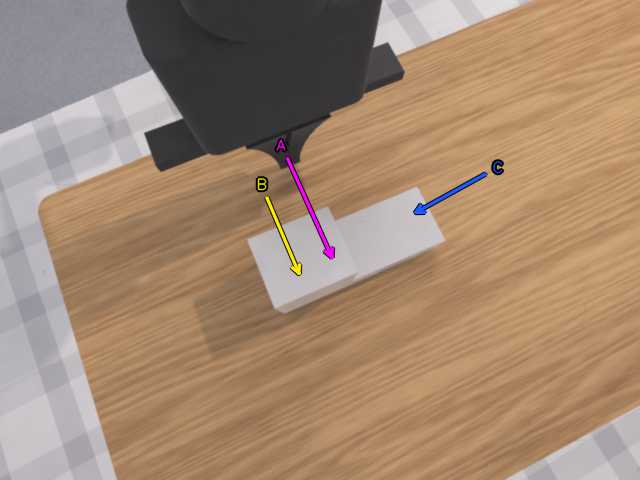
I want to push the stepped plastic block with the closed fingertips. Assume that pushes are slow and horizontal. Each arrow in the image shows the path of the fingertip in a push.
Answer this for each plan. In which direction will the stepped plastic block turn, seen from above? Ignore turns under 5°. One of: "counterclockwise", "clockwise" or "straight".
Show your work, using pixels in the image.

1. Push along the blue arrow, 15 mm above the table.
Center of mass: [332, 254]
Path: [485, 174] to [415, 212]
Looking along the push, its line passes 1 mm left of the center of mass.
That leaves almost no lever to turn it.
Answer: straight
